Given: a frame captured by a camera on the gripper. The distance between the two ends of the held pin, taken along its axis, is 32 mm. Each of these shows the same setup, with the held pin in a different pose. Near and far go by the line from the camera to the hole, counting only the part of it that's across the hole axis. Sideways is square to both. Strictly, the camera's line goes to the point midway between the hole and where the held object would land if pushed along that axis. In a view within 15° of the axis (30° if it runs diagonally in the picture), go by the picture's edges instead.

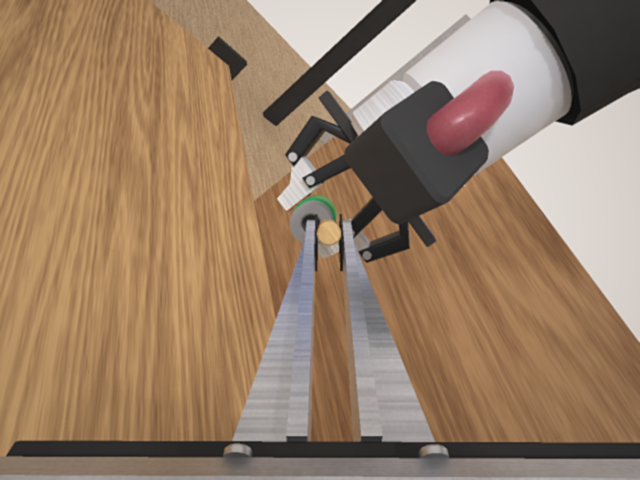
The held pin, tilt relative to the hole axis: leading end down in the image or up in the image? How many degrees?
Down, 5 deg

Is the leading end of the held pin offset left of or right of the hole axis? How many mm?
Right, 9 mm

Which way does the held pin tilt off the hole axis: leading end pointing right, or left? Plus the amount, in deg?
Left, 3 deg
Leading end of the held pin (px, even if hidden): [327, 228]
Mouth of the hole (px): [310, 224]
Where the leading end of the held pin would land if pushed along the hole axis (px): [329, 223]

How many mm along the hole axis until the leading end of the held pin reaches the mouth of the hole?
Hard to tell when looking along the axis: about 3 to 22 mm. A side view would help.

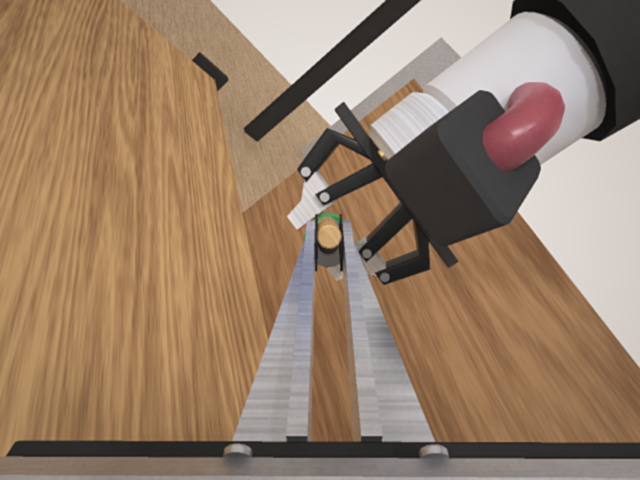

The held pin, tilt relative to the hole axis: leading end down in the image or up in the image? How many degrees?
Up, 1 deg

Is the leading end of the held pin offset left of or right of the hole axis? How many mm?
0 mm

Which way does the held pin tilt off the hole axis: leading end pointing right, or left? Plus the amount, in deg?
0 deg
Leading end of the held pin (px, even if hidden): [327, 226]
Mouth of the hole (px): [328, 244]
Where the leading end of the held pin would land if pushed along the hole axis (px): [327, 226]

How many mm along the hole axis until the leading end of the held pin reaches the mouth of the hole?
Hard to tell when looking along the axis: about 0 to 7 mm. A side view would help.

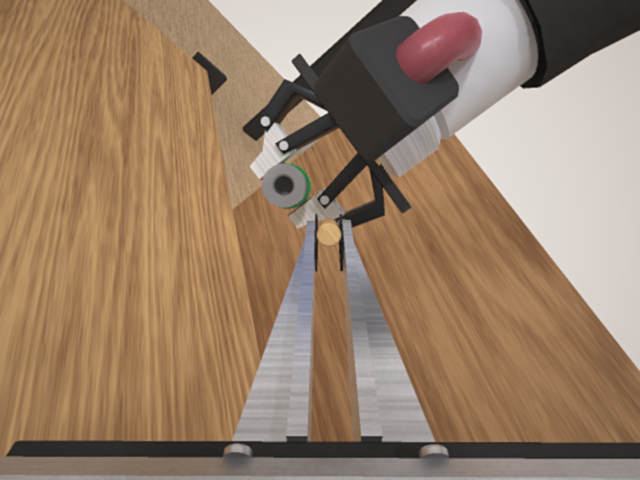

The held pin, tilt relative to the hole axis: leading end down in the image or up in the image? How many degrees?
Down, 1 deg

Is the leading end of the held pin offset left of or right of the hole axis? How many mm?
Right, 21 mm

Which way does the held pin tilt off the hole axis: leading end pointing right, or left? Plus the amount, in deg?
0 deg
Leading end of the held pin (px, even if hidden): [328, 227]
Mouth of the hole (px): [283, 185]
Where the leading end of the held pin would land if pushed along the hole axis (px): [328, 224]

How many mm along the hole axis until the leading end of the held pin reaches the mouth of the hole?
Hard to tell when looking along the axis: about 1 to 20 mm. A side view would help.

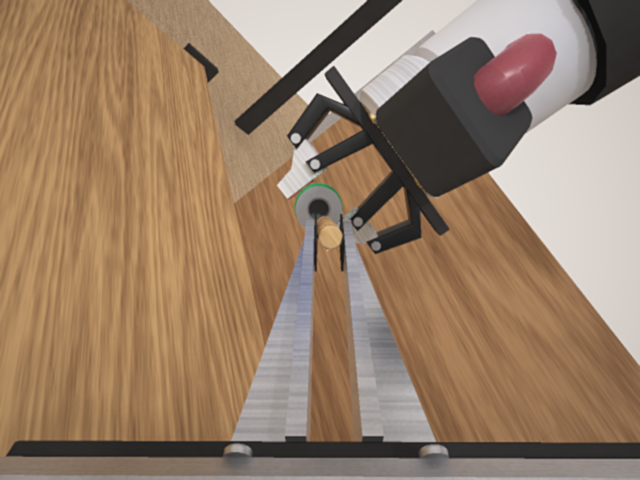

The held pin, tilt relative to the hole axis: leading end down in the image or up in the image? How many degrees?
Up, 2 deg

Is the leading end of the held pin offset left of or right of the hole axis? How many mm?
Right, 3 mm

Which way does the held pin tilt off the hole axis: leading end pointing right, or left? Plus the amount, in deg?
Left, 3 deg
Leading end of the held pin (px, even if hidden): [324, 225]
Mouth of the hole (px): [318, 209]
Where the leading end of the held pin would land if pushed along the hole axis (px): [324, 225]

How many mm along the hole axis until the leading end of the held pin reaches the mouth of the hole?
Hard to tell when looking along the axis: about 0 to 7 mm. A side view would help.

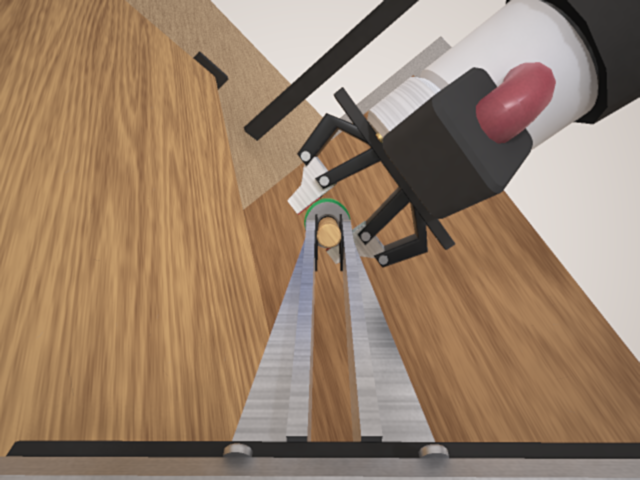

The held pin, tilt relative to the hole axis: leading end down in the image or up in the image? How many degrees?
0 deg

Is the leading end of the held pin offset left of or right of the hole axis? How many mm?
0 mm

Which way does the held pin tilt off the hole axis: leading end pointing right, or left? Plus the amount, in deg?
0 deg
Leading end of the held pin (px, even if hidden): [328, 227]
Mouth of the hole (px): [327, 225]
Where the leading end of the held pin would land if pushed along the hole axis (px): [327, 225]

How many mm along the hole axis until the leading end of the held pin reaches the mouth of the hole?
Hard to tell when looking along the axis: about 0 to 12 mm. A side view would help.

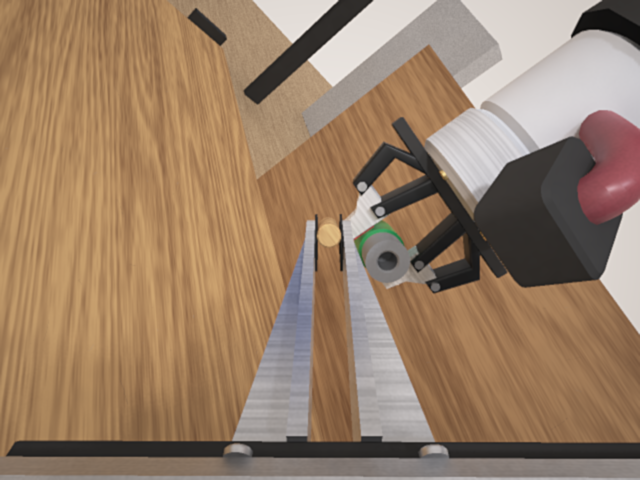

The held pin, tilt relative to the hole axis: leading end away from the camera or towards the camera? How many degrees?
Away, 5 deg

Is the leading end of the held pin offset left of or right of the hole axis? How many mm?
Left, 19 mm

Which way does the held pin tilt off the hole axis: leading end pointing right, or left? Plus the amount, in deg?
Left, 2 deg
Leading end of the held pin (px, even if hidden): [328, 227]
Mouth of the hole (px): [387, 261]
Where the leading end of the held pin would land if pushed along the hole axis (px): [327, 225]
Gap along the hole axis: 3 mm

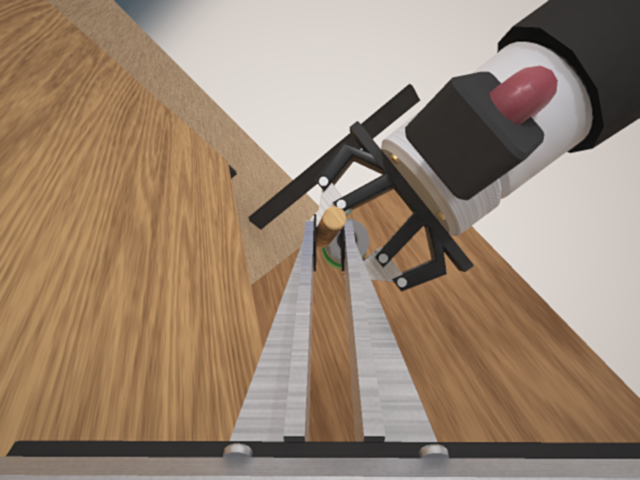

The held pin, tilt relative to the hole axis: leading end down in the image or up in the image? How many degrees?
Down, 7 deg

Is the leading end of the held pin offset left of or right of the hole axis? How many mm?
Left, 11 mm

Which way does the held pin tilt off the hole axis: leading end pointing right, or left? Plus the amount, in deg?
Left, 9 deg
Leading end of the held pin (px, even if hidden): [321, 238]
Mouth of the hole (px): [346, 240]
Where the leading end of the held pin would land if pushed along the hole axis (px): [321, 240]

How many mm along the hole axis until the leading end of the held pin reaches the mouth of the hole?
Hard to tell when looking along the axis: about 0 to 14 mm. A side view would help.

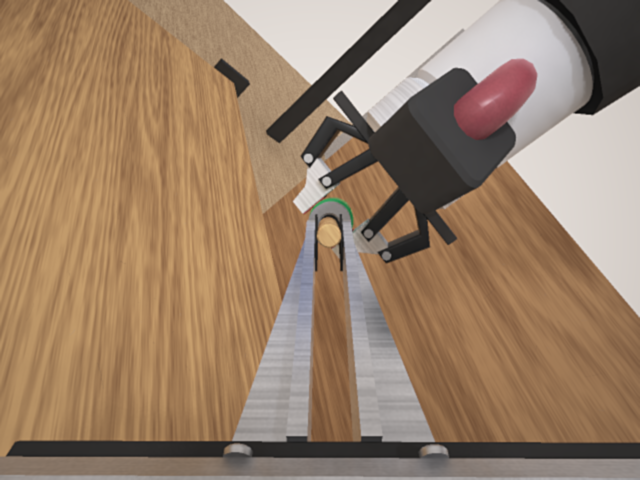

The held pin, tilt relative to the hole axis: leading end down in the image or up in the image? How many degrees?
0 deg

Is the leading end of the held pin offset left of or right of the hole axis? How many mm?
0 mm

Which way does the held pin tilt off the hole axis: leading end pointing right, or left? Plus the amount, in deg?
Left, 4 deg
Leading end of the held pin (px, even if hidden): [328, 227]
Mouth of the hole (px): [329, 224]
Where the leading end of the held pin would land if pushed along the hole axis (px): [329, 224]

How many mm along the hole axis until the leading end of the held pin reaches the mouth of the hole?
Hard to tell when looking along the axis: about 1 to 20 mm. A side view would help.
